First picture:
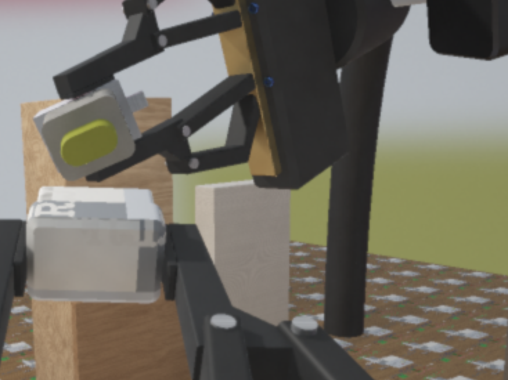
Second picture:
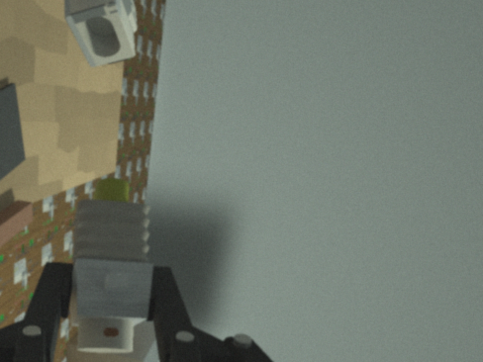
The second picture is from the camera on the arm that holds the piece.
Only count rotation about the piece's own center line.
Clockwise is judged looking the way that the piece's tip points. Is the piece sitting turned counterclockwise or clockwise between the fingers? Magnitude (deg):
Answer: 6° clockwise

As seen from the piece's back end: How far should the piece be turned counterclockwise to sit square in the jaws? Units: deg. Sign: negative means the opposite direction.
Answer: +6
